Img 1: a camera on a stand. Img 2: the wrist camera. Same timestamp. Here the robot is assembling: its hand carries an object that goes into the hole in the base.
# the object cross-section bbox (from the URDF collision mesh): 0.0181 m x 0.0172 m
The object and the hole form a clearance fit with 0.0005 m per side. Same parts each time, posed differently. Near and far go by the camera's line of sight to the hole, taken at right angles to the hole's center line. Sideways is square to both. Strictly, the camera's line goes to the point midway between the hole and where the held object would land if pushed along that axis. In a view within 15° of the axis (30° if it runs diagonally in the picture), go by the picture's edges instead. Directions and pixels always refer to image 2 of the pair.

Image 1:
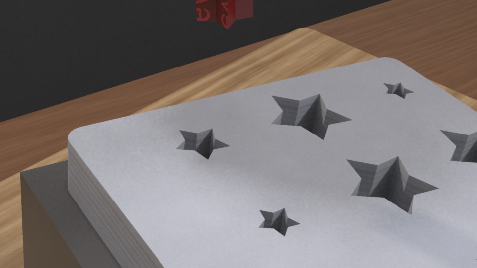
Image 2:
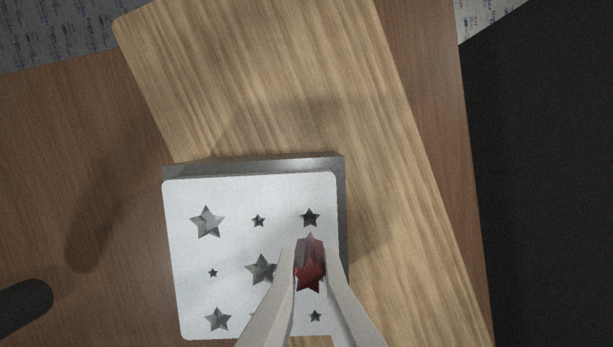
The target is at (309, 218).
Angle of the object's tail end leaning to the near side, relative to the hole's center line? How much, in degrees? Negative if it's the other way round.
8.3
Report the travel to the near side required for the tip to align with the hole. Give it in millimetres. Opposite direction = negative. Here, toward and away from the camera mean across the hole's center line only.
3.0
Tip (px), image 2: (309, 244)

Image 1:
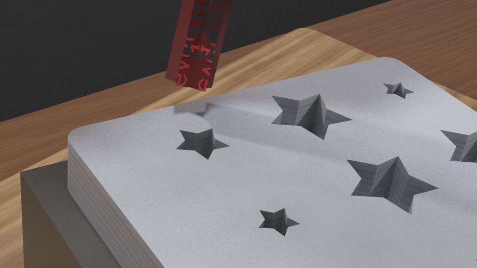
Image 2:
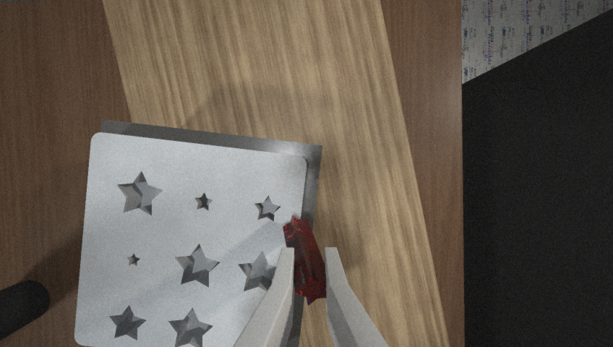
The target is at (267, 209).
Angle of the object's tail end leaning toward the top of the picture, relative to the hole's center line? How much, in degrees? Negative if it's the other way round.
-18.3
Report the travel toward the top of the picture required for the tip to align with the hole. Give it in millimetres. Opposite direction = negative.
9.8
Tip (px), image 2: (296, 225)

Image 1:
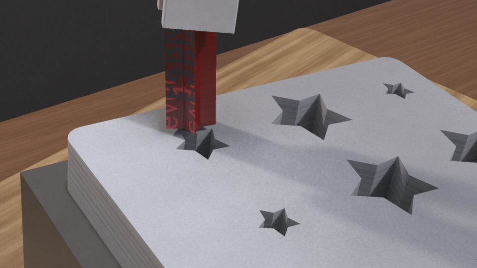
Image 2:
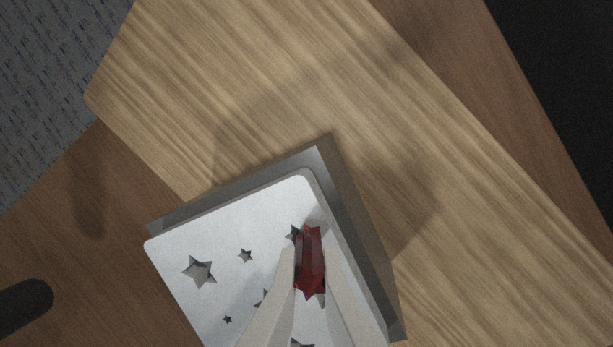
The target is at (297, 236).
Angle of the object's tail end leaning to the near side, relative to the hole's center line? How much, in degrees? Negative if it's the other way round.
8.2
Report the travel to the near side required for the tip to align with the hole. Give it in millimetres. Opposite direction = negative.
-6.6
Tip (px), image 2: (309, 234)
